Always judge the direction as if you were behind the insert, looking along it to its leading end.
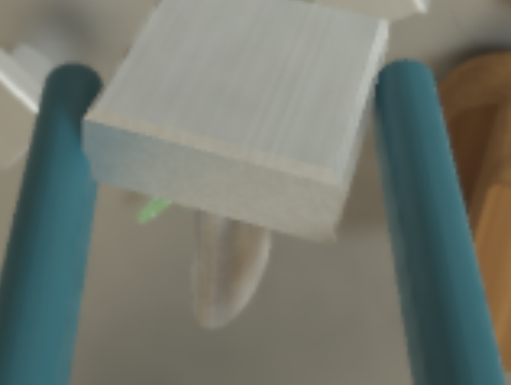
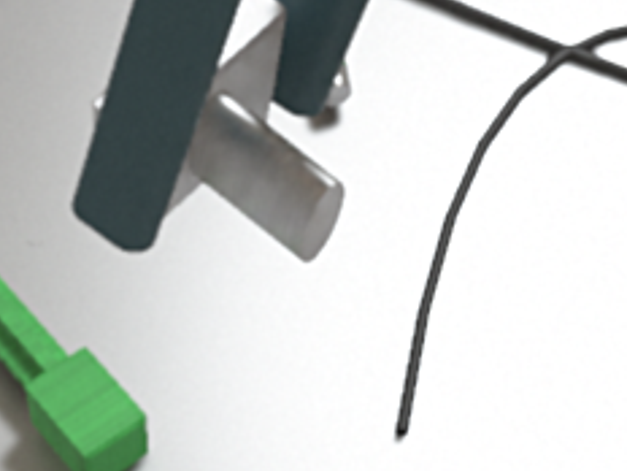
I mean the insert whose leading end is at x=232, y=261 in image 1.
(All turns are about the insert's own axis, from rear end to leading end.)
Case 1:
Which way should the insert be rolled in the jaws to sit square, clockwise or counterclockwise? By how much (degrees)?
counterclockwise, 17°

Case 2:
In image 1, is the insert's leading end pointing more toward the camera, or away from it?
away
